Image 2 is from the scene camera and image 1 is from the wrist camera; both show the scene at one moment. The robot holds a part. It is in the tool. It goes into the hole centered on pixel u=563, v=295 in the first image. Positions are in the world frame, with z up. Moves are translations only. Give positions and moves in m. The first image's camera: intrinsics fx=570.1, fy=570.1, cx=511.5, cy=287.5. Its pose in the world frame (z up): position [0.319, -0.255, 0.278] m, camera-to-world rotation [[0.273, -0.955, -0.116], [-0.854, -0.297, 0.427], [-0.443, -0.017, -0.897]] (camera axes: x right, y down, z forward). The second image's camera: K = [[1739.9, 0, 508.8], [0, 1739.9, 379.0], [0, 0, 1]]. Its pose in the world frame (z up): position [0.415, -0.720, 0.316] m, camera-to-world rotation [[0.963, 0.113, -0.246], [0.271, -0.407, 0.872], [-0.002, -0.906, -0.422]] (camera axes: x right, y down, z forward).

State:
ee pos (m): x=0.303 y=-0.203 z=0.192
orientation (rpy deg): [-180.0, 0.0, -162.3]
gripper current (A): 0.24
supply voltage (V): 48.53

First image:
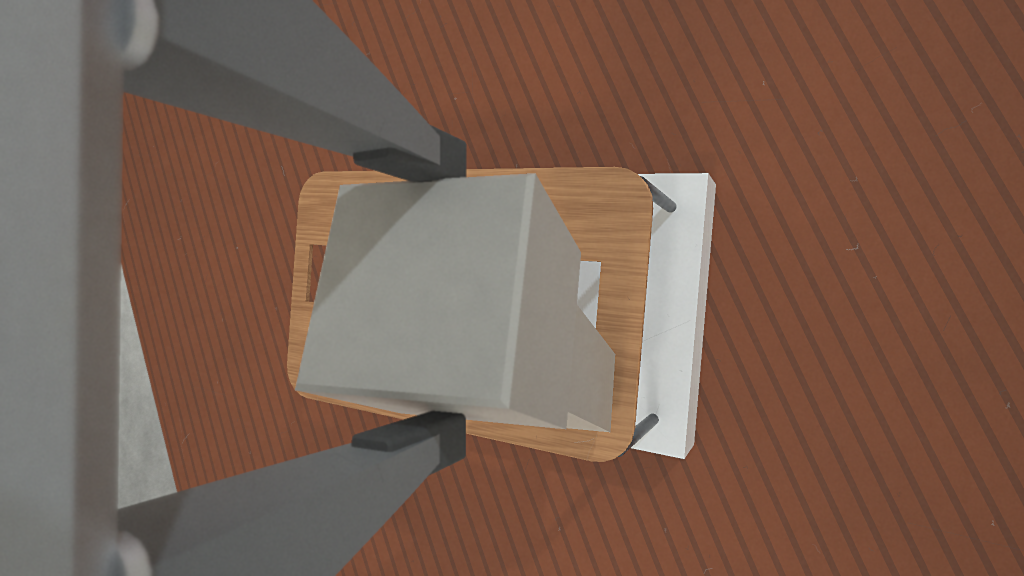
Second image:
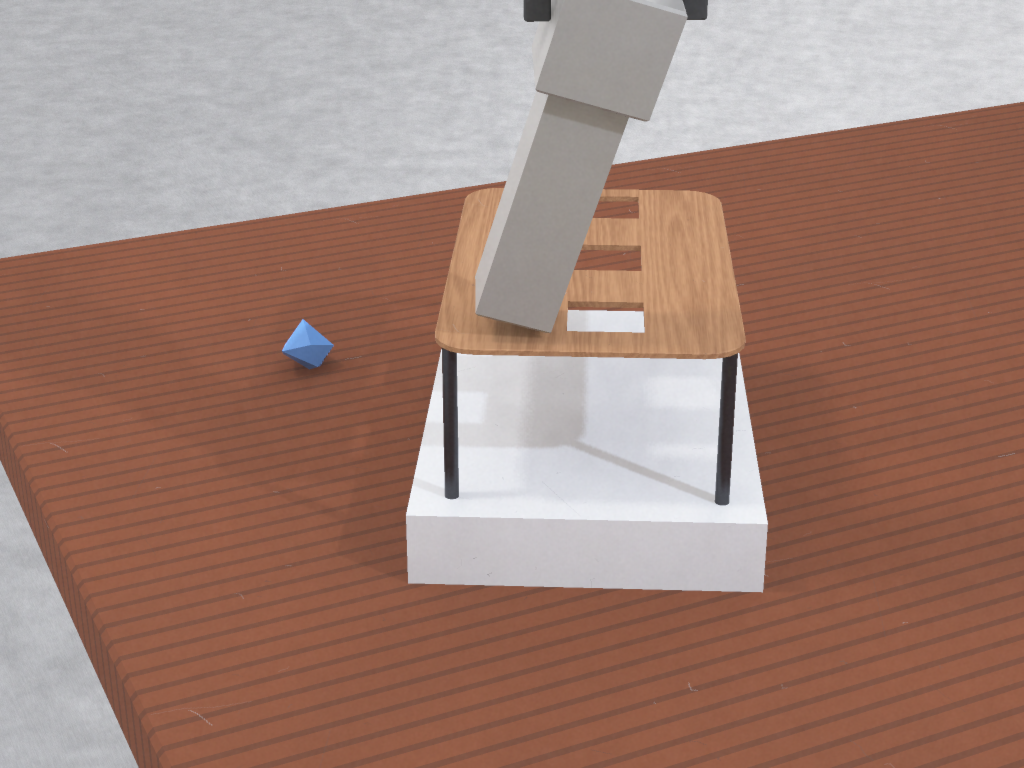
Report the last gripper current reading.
0.24 A
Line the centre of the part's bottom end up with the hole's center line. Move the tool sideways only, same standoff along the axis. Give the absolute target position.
x=0.332 y=-0.186 z=0.192
